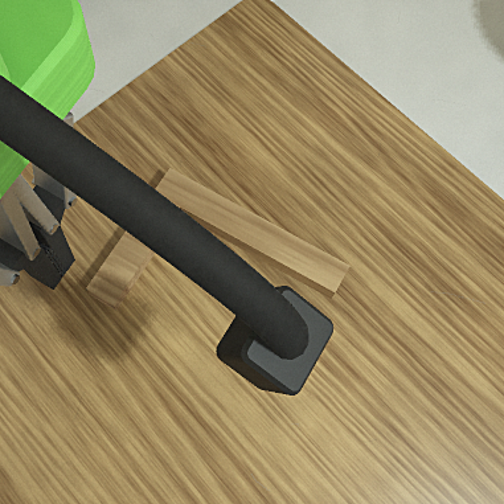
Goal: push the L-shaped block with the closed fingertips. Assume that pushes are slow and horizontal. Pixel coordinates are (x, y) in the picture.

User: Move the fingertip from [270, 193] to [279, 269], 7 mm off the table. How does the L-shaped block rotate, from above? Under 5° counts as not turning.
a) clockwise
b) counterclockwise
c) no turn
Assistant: a

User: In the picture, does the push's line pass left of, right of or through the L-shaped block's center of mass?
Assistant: Right of it

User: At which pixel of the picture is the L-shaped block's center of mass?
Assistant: [207, 238]
